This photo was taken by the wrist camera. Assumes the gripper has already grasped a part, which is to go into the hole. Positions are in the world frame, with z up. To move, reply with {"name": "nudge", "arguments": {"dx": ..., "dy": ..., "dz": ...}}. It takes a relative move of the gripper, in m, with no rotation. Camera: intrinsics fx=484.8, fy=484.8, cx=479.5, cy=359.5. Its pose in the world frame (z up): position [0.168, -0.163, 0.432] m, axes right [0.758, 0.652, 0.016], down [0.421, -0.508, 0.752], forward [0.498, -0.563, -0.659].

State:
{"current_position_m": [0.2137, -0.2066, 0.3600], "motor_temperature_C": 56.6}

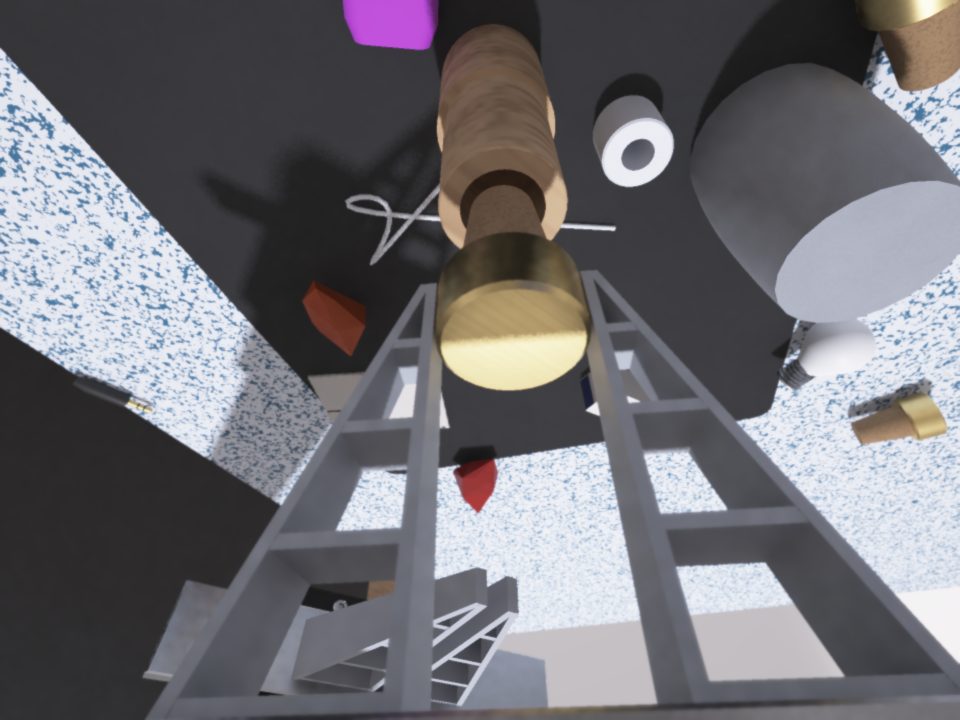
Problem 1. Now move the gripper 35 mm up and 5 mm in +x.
{"name": "nudge", "arguments": {"dx": 0.0050, "dy": 0.0000, "dz": 0.0350}}
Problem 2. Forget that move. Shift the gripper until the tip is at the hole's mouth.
{"name": "nudge", "arguments": {"dx": 0.0001, "dy": 0.0002, "dz": -0.0021}}
